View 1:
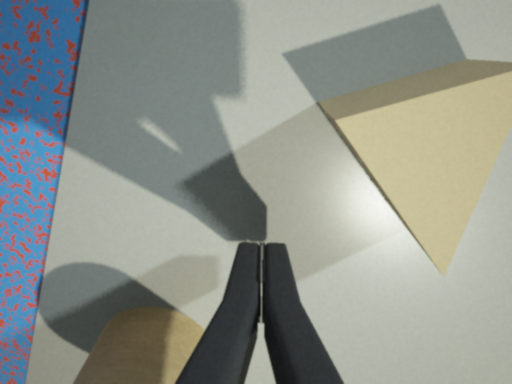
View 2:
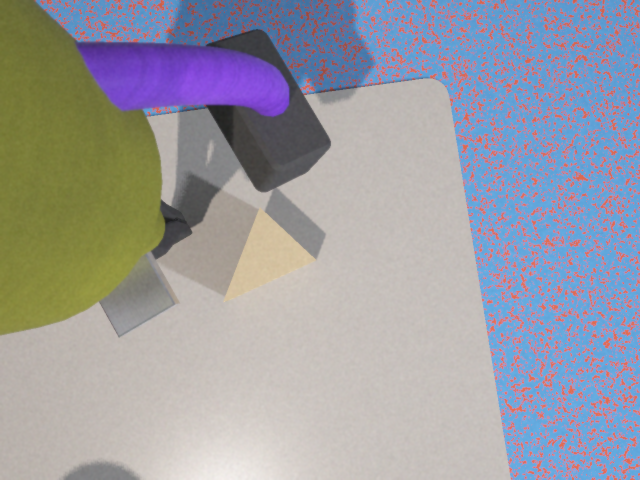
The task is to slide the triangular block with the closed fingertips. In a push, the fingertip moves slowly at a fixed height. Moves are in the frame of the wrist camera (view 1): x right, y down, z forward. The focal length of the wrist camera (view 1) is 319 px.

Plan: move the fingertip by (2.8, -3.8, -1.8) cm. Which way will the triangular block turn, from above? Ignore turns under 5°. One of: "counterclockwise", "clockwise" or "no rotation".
clockwise
